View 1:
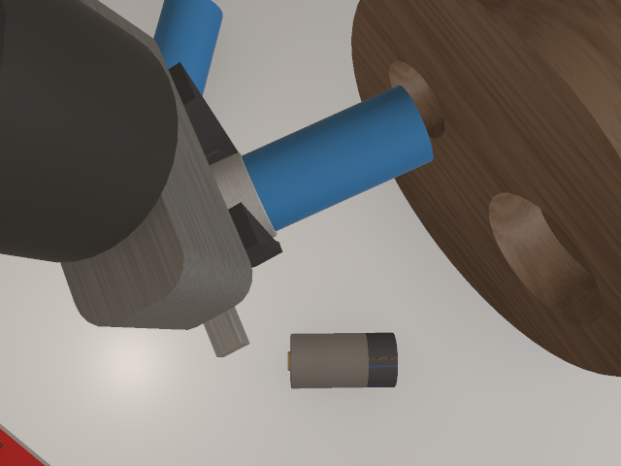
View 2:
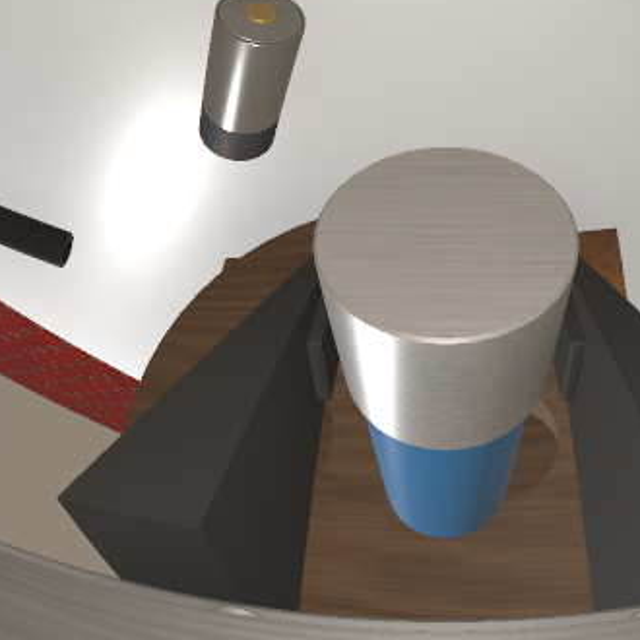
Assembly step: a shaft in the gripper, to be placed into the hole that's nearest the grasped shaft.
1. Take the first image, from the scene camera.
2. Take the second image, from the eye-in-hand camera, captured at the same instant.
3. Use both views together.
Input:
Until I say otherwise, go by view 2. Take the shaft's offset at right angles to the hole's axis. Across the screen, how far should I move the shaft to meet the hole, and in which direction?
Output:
12.2 mm to the right
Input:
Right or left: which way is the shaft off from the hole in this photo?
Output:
It's off to the left.
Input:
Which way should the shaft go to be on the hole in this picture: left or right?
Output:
right
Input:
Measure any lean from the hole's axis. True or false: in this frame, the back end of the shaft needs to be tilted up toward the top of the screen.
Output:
False
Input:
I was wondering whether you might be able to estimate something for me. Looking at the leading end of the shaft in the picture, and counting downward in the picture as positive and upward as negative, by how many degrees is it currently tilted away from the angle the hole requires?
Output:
+8°
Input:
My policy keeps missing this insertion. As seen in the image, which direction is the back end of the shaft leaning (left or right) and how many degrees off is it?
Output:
Right, 11 degrees
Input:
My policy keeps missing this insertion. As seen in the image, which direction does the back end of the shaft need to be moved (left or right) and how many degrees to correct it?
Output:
Left, 11 degrees
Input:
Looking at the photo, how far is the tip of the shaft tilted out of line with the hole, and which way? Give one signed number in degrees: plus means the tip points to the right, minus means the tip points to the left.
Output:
-11°
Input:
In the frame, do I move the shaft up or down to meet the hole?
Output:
up
